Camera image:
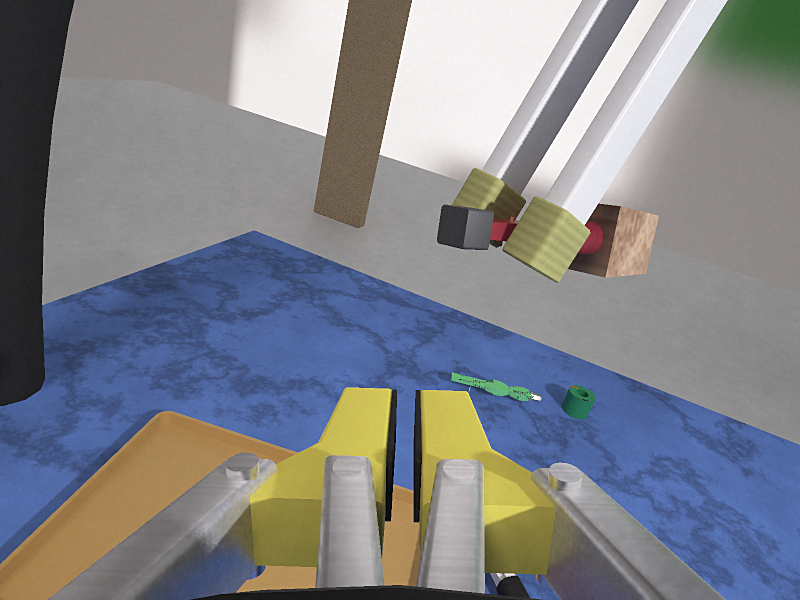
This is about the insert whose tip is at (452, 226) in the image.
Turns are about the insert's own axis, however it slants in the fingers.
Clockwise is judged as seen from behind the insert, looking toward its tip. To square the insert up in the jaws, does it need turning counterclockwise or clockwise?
counterclockwise
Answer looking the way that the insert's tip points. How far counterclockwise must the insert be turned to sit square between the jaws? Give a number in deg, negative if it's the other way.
+15
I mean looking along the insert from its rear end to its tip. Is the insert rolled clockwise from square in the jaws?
yes
